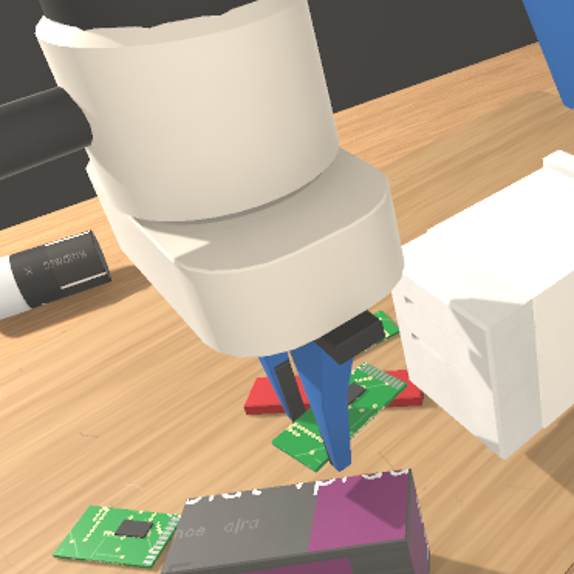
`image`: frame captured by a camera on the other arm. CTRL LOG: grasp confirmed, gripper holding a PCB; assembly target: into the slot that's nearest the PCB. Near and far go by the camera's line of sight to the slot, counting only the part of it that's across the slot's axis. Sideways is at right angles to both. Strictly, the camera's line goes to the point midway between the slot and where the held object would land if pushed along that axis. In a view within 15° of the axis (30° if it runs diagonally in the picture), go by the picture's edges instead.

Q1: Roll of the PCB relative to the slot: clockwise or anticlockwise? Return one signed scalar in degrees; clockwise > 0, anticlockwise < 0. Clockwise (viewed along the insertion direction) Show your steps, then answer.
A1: Across its tip, its midline runs from (364, 363) to (407, 384)
Matched to the slot, that would run from (364, 362) to (407, 384)
So it's rolled about 1° anticlockwise
Final answer: -1
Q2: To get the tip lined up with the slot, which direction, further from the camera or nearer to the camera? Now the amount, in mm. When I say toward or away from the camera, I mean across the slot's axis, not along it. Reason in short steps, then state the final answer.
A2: Tip at (385, 373), slot at (429, 349)
Gap along the axis ≈ 18.4 mm
Pushed straight in, it lands at (426, 346)
Its miss has a component of 1.6 px further from the camera
Scale that way ≈ 0.99 px/mm
Offset = 1.6 / 0.99 = 1.6 mm
Final answer: 1.6 mm nearer
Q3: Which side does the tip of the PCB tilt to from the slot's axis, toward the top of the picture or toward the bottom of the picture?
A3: up
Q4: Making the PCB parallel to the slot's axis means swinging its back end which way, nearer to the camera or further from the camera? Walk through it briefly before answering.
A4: If it were straight, the PCB would be seen about 72° from end-on
It's seen about 64° from end-on
Its back end leans 72 - 64 = 8° nearer to the camera, so its tip points further from the camera
Final answer: further
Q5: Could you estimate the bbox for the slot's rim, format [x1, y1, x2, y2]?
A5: [411, 332, 449, 367]
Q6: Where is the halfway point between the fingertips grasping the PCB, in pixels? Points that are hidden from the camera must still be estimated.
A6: (318, 439)
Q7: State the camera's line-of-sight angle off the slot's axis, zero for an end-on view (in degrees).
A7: 69
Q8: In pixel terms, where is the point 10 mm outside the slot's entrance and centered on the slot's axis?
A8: (408, 363)
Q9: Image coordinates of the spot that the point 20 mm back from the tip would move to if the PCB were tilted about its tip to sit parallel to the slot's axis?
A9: (337, 405)
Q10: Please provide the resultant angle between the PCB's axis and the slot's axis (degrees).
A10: 12
